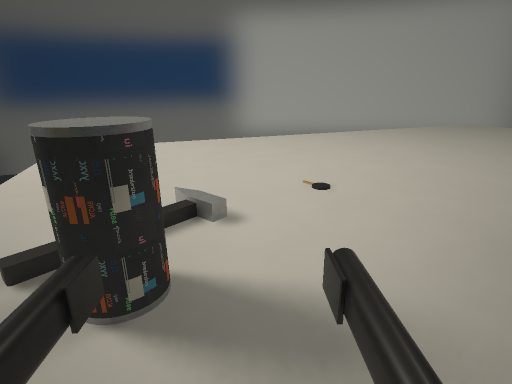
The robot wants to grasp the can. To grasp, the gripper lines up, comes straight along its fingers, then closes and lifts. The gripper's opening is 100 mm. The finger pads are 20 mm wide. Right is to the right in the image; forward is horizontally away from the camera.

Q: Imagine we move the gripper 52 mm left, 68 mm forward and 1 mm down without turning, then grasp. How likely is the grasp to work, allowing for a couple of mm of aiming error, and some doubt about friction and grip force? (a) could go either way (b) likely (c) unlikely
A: c
